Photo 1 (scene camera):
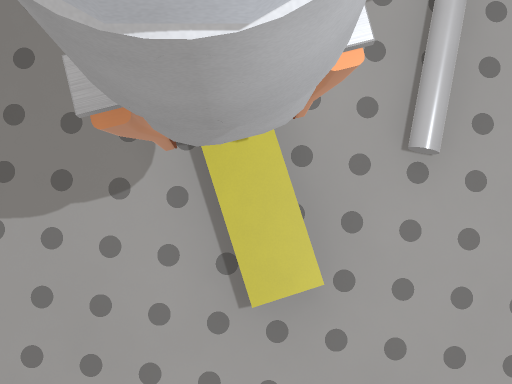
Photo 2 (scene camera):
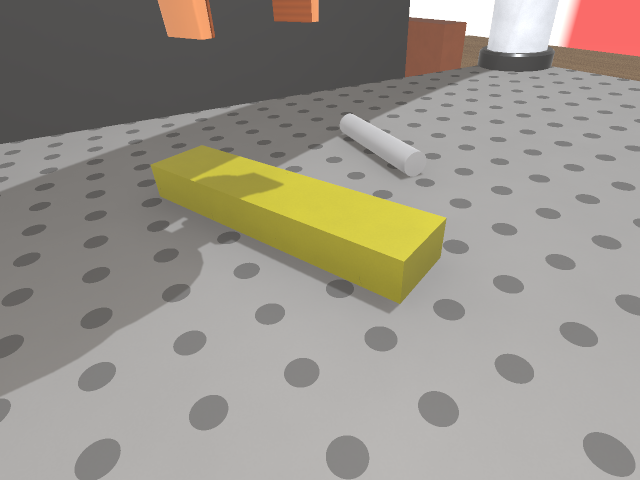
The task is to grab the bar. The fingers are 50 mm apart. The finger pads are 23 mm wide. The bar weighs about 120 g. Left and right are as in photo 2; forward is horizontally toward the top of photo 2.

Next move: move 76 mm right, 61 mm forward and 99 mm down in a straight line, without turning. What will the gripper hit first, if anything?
The solid steel rod
